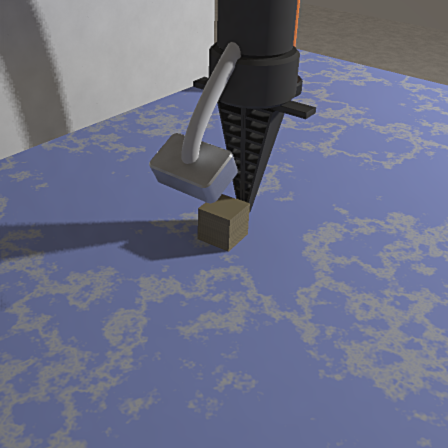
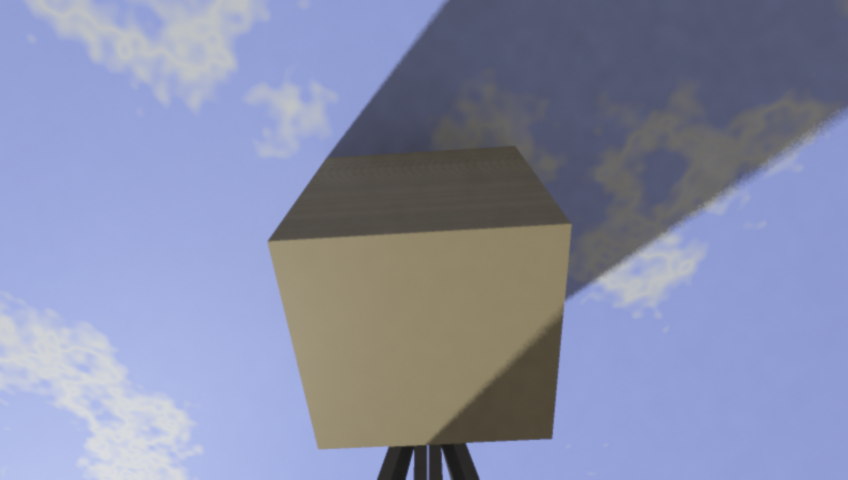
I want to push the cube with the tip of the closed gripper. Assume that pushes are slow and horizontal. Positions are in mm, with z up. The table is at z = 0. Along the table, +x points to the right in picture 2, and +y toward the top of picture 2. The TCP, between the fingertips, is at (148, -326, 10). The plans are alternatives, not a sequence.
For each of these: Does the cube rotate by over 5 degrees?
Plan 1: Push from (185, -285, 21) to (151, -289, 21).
No
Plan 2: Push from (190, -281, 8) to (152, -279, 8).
Yes
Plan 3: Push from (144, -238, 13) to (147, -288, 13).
No
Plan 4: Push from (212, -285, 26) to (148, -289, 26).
No
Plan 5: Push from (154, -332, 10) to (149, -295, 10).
No
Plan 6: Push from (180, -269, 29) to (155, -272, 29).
Yes
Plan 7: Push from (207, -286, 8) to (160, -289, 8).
No
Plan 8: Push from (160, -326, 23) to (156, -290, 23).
Yes
